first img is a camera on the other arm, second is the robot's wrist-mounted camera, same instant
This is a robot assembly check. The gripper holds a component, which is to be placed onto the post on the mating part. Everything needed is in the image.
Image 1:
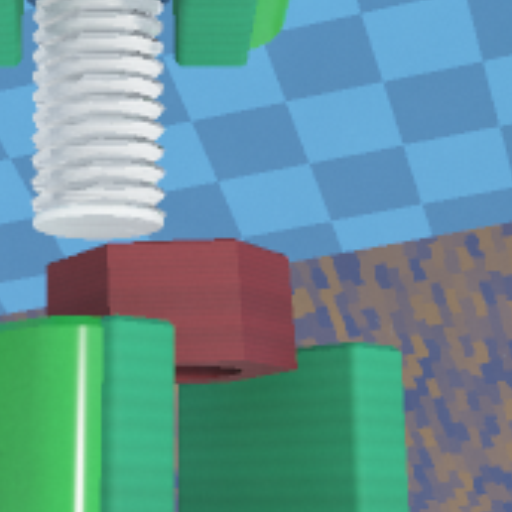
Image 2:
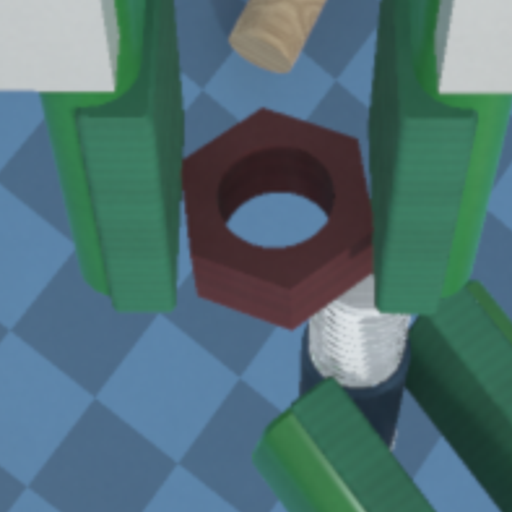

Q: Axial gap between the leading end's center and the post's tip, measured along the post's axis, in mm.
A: 1 mm
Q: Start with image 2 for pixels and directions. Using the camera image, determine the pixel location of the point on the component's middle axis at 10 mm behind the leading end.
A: (275, 195)
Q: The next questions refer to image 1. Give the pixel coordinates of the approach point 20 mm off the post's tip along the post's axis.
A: (98, 469)
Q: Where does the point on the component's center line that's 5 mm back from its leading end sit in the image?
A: (170, 314)
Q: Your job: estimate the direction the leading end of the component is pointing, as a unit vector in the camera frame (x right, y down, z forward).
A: [-0.04, -0.93, 0.37]
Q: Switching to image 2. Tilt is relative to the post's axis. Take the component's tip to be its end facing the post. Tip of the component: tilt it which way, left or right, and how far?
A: 2° to the left
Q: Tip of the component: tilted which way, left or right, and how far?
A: 2° to the right
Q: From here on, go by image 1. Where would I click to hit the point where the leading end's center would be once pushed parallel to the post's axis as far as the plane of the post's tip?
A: (166, 243)
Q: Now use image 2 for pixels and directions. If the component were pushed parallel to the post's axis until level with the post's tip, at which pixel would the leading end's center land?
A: (278, 247)
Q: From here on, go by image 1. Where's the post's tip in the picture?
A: (98, 227)
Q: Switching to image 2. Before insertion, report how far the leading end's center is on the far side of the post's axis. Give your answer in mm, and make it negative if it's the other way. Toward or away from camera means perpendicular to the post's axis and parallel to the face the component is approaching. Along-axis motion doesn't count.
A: 2
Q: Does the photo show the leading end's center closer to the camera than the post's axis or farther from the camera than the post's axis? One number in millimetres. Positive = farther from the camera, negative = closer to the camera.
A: 2
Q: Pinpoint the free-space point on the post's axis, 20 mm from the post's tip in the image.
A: (377, 169)
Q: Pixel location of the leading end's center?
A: (278, 241)
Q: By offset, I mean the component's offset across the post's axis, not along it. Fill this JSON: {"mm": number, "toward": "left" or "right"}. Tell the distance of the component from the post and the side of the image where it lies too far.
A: {"mm": 10, "toward": "left"}
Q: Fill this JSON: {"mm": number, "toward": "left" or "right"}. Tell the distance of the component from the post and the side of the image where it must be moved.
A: {"mm": 10, "toward": "right"}
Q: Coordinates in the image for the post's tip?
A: (365, 265)
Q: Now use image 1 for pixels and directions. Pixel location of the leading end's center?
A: (167, 258)
